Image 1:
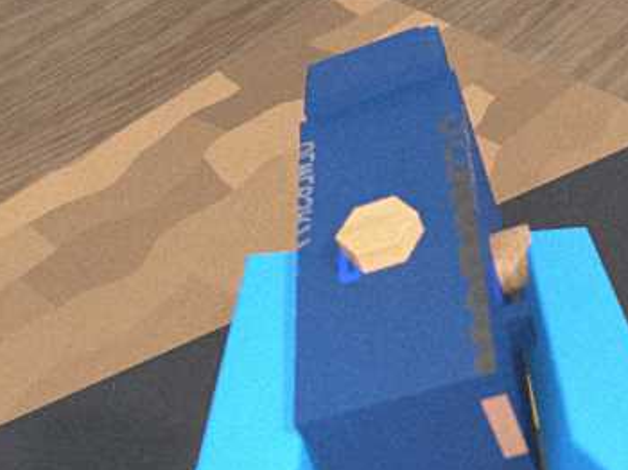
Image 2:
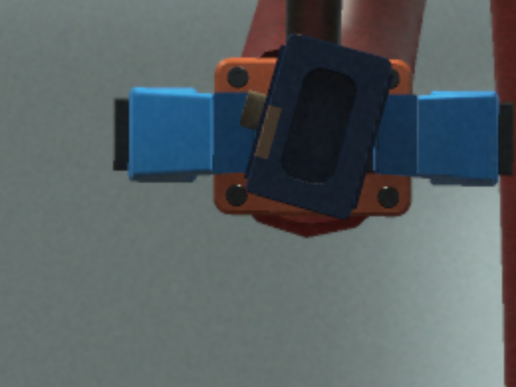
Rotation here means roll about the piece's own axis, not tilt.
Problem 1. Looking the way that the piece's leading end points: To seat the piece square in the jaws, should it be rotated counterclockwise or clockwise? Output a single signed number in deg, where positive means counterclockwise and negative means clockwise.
-15.0
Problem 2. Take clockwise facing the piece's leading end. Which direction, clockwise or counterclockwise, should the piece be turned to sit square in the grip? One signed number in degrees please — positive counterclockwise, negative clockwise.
15.0
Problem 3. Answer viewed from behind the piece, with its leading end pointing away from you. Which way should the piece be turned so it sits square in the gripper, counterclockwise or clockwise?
Clockwise
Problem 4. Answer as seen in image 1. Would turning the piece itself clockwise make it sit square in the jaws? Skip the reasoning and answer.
Yes
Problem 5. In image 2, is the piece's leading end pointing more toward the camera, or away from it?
Toward
